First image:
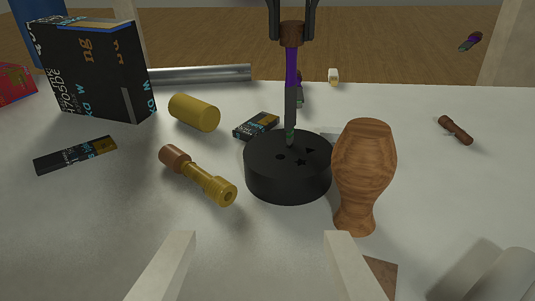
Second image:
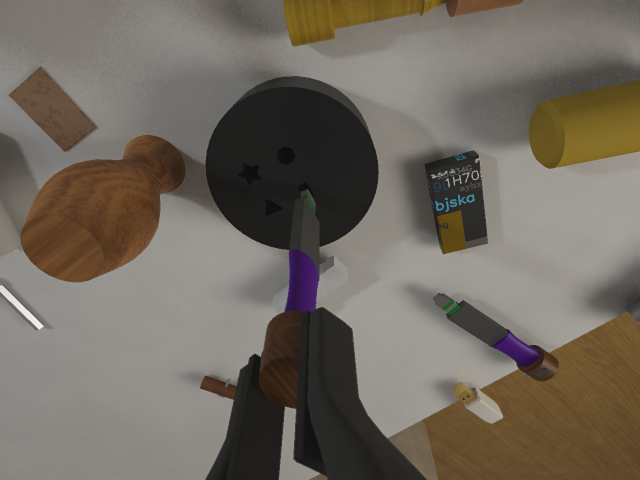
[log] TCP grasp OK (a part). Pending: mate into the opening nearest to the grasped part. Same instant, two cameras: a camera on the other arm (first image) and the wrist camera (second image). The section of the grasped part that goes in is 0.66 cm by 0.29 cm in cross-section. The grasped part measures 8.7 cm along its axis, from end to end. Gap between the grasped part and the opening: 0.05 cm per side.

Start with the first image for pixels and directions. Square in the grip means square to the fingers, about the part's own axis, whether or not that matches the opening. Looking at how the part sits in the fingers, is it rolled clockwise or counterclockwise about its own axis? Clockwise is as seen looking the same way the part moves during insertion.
Clockwise
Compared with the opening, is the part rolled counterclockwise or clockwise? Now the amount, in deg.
1° clockwise
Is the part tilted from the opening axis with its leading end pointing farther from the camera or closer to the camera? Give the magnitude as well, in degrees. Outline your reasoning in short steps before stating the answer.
Leading end at [289, 144]
50 mm back along its center line: [291, 80]
If it were straight, that would be at [290, 81]
The difference has a component of 0.9 px farther from the camera
At about 0.58 px/mm, that's 0.9 / 0.58 = 1.6 mm
Its tail end leans asin(1.6 / 50) = 2° that way, so its leading end points closer to the camera
Final answer: 2° closer
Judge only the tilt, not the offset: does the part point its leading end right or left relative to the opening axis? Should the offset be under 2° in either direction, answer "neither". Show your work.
Leading end at [289, 144]
50 mm back along its center line: [291, 80]
If it were straight, that would be at [290, 81]
The difference has a component of 1.1 px right
At about 1.49 px/mm, that's 1.1 / 1.49 = 0.7 mm
Its tail end leans asin(0.7 / 50) = 1° that way, so its leading end points left
Final answer: neither
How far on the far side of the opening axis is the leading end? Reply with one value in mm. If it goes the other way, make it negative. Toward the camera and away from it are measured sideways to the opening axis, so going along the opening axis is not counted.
1.3
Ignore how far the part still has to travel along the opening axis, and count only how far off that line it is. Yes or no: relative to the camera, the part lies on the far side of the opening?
Yes
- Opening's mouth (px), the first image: [289, 145]
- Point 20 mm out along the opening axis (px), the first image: [289, 122]
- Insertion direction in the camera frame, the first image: [0.04, 0.83, 0.56]
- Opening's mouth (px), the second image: [306, 191]
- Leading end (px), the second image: [308, 194]
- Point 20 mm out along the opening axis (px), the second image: [303, 215]
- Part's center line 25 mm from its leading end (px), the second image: [306, 227]
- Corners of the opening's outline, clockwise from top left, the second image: [297, 185], [306, 181], [314, 197], [306, 201]
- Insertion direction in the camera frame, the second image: [0.01, -0.52, 0.85]
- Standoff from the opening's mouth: 0.2 mm
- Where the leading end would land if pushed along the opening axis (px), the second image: [308, 194]
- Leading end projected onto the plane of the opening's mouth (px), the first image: [289, 144]
